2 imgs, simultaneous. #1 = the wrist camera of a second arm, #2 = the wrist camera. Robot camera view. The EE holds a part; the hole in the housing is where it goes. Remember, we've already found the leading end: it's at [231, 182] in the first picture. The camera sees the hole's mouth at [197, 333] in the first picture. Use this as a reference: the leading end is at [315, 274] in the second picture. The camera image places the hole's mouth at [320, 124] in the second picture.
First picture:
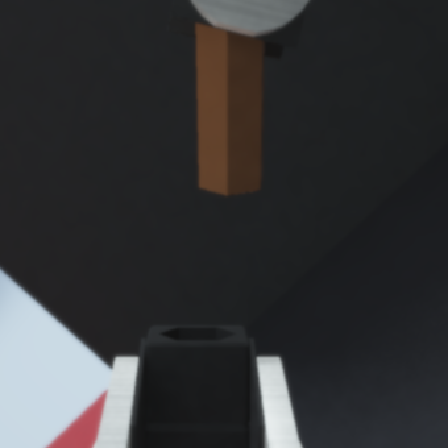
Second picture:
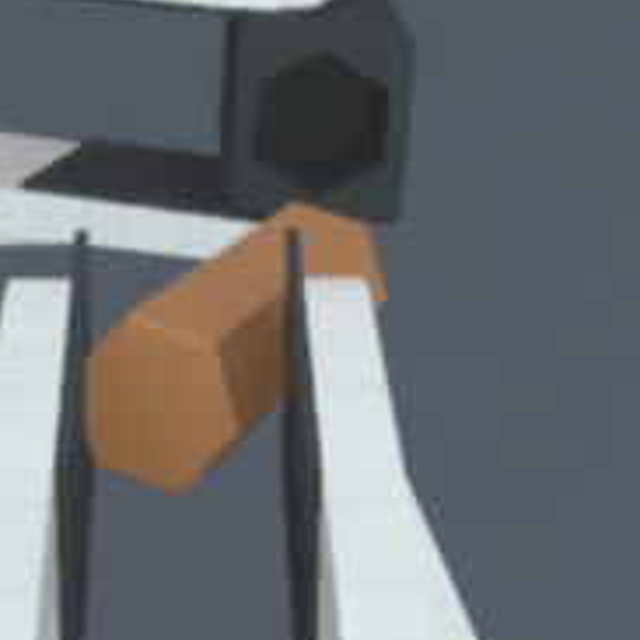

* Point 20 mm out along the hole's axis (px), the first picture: [197, 193]
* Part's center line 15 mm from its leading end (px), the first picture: [231, 76]
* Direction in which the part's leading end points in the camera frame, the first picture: [0.02, 0.90, 0.44]
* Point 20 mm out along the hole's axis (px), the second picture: [343, 197]
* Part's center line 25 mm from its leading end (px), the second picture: [173, 388]
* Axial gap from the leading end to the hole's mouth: 21.6 mm
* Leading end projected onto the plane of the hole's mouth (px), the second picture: [295, 185]
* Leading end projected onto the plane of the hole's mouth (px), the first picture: [230, 335]

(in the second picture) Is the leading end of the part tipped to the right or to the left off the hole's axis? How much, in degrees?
Right, 21°

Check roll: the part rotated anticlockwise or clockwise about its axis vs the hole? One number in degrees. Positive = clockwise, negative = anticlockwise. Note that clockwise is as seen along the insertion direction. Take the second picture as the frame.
-22

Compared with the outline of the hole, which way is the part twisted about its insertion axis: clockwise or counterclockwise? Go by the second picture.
It's twisted counterclockwise.

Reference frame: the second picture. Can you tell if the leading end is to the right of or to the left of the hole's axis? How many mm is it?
Left, 1.8 mm

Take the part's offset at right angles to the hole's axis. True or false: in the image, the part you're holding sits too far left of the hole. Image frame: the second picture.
True

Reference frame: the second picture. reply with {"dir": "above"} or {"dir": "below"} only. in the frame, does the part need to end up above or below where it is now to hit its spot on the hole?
{"dir": "above"}

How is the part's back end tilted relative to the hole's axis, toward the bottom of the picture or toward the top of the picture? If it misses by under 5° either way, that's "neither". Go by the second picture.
neither

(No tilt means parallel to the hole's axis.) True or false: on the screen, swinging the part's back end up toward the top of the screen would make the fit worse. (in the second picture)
True
